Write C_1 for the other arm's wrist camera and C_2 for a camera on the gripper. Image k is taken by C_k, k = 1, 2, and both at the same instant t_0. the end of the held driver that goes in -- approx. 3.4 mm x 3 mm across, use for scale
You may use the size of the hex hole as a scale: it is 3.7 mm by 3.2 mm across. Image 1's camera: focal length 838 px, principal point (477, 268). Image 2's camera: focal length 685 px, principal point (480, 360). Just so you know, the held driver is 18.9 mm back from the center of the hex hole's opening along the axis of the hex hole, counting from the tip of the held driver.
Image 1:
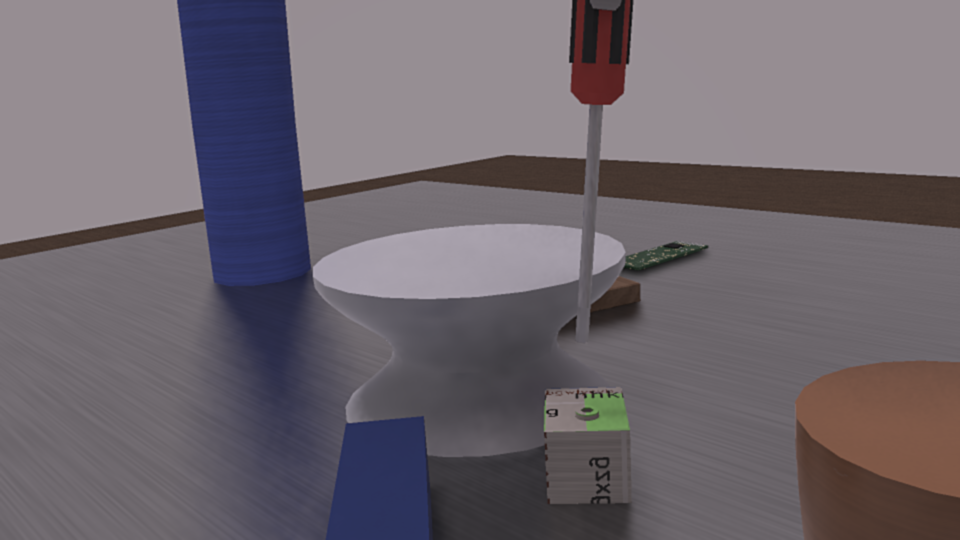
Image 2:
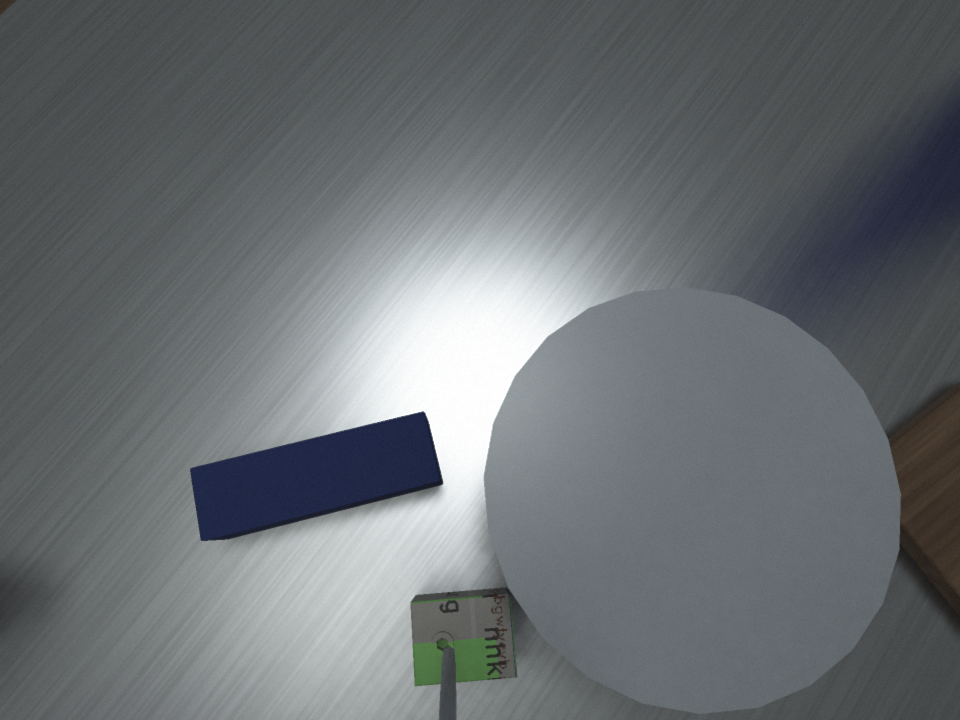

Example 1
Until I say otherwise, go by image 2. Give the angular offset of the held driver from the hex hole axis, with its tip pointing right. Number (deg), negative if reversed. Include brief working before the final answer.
Tip at (448, 652)
30 mm back along its center line: (448, 691)
If it were straight, that would be at (444, 678)
The difference has a component of 3.4 px right
At about 4.68 px/mm, that's 3.4 / 4.68 = 0.7 mm
Its rear end leans asin(0.7 / 30) = 1° that way, so its tip points left
Answer: -1

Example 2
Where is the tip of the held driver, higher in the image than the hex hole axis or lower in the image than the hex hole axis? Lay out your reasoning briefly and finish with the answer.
Tip at (448, 652), hex hole at (442, 644)
Gap along the axis ≈ 18.9 mm
Pushed straight in, it lands at (450, 640)
Its miss has a component of 3.5 px up in the image
Scale that way ≈ 3.77 px/mm
Offset = 3.5 / 3.77 = 0.9 mm
Answer: higher

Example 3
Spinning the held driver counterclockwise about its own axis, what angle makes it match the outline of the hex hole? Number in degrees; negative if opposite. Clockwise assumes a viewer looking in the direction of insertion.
3

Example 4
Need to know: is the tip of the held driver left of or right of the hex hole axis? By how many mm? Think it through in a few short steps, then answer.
Tip at (448, 652), hex hole at (442, 644)
Gap along the axis ≈ 18.9 mm
Pushed straight in, it lands at (450, 640)
Its miss has a component of 8.3 px right
Scale that way ≈ 3.53 px/mm
Offset = 8.3 / 3.53 = 2.4 mm
Answer: 2.4 mm right

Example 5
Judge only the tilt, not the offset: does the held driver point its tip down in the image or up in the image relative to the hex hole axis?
up
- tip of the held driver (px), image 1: (581, 341)
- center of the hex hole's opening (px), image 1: (587, 410)
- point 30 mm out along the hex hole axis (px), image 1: (583, 305)
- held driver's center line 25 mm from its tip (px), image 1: (587, 251)
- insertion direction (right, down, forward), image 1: [0.07, 0.97, 0.24]
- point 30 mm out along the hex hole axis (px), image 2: (437, 665)
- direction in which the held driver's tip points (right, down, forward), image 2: [-0.04, 0.14, 0.99]
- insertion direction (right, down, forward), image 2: [-0.02, 0.23, 0.97]
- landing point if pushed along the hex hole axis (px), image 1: (584, 406)
